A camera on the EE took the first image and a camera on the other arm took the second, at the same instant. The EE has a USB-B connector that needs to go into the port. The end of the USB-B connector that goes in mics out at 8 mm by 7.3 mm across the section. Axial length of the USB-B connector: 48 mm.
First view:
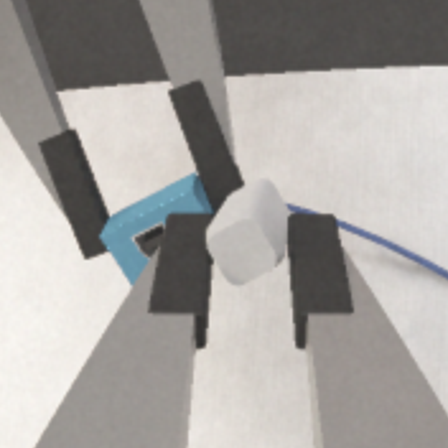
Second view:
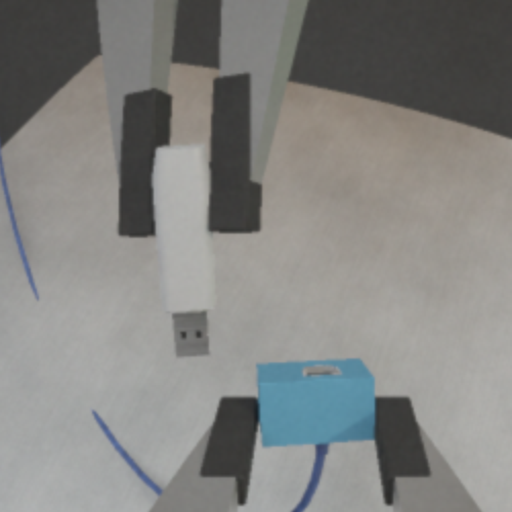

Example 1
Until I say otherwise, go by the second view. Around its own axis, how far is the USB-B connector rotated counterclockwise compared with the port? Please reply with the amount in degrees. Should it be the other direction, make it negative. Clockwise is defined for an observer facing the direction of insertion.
+3

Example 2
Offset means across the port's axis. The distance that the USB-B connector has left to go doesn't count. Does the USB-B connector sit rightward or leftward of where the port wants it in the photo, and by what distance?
Leftward, 31 mm

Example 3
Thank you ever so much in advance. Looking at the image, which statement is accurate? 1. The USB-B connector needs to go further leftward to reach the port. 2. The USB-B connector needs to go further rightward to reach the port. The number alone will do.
2

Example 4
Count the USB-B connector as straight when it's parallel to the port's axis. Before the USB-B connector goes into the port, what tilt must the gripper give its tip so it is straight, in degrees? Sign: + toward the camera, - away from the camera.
+10°

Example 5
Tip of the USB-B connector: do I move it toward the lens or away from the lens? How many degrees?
Toward the lens, 10°
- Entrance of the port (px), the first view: (154,243)
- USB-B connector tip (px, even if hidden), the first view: (262,200)
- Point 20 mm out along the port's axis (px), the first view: (144,276)
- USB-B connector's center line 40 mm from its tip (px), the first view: (246,241)
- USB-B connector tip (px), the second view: (192,350)
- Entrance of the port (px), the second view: (320,370)
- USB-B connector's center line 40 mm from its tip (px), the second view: (182,185)
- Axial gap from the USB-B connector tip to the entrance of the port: 7 mm
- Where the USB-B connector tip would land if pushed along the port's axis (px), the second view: (195,377)
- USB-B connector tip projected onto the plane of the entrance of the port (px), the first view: (262,191)

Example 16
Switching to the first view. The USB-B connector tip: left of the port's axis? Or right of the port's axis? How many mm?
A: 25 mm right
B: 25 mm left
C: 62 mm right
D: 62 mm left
A

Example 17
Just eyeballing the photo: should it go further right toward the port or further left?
It should go further left.
